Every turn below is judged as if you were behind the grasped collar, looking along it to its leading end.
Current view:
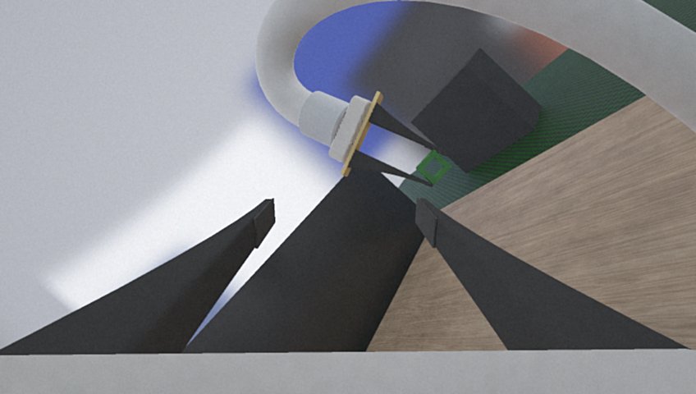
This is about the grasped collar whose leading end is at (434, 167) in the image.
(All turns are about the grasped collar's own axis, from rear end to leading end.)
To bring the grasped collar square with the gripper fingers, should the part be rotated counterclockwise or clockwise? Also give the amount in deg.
Clockwise, 18°

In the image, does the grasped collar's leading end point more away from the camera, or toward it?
Toward
